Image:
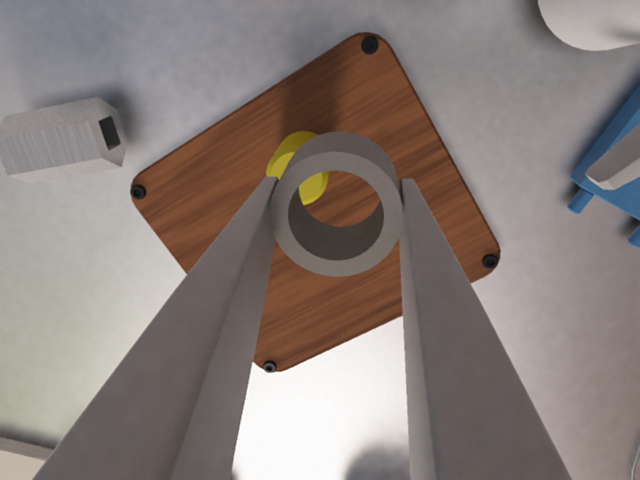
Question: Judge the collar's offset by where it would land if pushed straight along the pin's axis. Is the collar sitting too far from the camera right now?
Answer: No
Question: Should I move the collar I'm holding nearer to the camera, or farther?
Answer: I should move it farther.
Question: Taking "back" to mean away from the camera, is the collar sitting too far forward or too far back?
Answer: too far forward
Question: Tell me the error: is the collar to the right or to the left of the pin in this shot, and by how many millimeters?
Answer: To the right, 12 millimeters
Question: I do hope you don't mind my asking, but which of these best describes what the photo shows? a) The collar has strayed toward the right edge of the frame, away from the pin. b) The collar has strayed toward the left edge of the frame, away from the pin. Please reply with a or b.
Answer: a
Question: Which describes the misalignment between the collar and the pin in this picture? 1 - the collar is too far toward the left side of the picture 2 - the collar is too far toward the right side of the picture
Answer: 2
